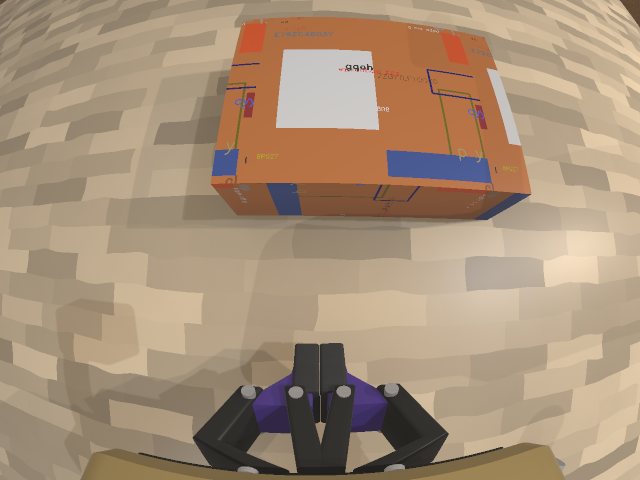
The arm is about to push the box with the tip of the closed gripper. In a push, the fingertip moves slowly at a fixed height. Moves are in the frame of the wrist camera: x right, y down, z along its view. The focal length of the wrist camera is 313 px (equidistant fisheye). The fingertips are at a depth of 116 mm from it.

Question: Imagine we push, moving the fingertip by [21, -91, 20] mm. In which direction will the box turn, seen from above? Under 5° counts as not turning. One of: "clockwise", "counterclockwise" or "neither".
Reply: neither

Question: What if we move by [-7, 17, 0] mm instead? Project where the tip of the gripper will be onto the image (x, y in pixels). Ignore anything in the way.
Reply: [303, 398]
